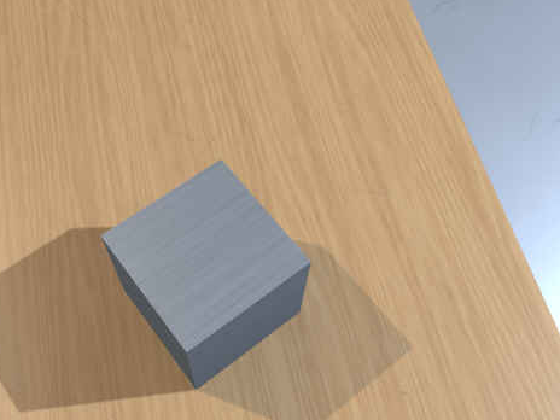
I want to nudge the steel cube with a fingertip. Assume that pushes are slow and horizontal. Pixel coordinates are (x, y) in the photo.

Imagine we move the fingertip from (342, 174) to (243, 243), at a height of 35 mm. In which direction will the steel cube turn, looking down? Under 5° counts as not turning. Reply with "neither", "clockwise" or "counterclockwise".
neither

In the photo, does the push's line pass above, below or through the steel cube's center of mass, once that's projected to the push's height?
Through it

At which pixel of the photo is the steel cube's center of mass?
(208, 277)

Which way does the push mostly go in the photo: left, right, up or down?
left
